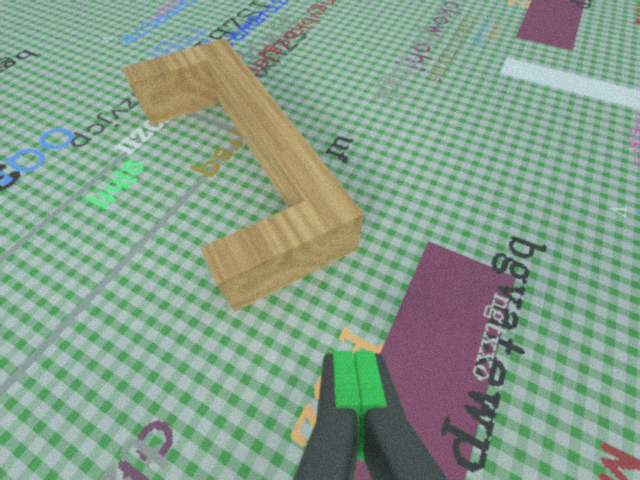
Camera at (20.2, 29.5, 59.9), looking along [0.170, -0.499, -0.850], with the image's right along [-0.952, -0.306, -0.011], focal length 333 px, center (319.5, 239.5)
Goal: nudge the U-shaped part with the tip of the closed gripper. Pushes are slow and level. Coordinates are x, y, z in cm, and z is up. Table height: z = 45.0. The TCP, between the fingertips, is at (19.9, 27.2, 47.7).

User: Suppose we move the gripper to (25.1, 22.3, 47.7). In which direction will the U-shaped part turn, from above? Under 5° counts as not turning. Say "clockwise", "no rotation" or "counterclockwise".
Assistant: no rotation

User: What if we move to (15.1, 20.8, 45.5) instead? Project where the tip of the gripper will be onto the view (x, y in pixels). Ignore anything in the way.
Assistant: (481, 280)

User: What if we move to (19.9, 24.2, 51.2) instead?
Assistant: (387, 252)

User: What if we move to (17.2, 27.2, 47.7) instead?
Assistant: (429, 401)
